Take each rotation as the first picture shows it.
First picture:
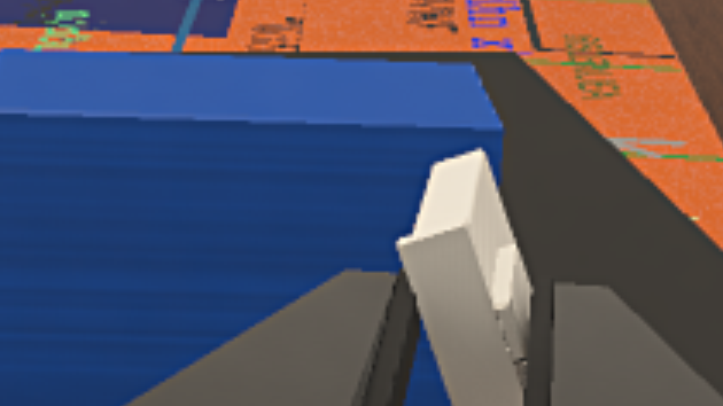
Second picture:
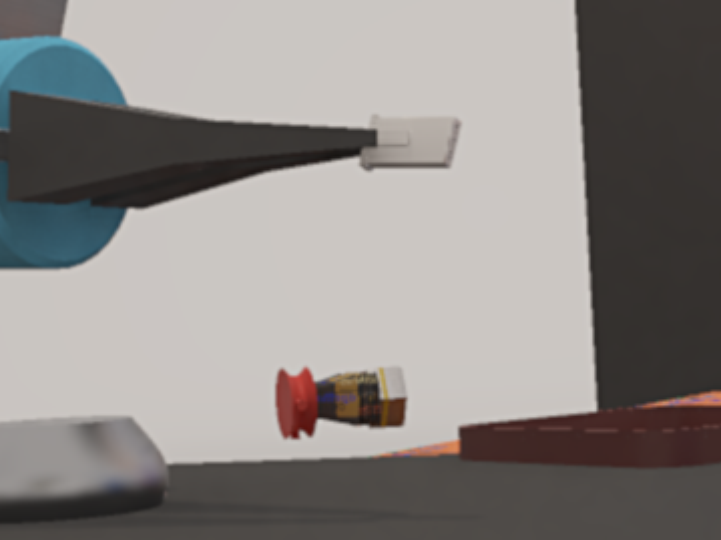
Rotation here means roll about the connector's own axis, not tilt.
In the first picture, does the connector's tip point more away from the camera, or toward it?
Away
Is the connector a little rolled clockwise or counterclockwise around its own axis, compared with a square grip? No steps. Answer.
Counterclockwise
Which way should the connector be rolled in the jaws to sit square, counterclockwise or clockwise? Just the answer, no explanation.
Clockwise
